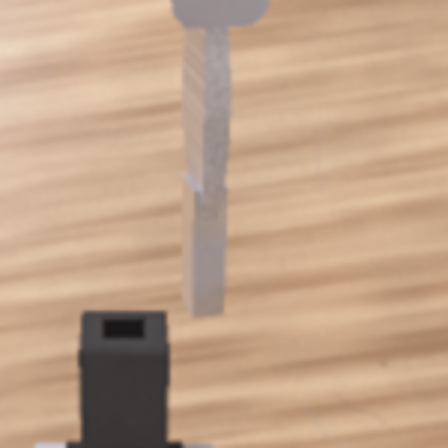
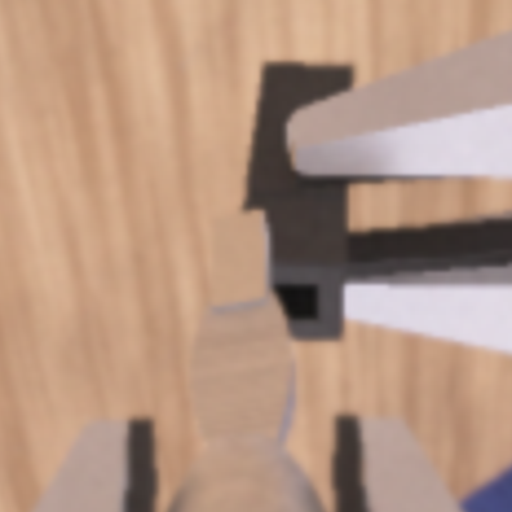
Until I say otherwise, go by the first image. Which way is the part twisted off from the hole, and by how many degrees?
Counterclockwise, 11°
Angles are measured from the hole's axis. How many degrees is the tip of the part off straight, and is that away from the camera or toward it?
5°, away from the camera
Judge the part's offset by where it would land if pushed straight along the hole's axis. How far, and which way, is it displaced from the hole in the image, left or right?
7.3 mm right
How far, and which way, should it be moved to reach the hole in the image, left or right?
7.3 mm left
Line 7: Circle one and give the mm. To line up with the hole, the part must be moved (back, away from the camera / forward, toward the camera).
Forward, toward the camera, 4.2 mm
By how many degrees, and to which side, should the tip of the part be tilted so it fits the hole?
2° to the left
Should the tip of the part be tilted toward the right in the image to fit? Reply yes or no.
no
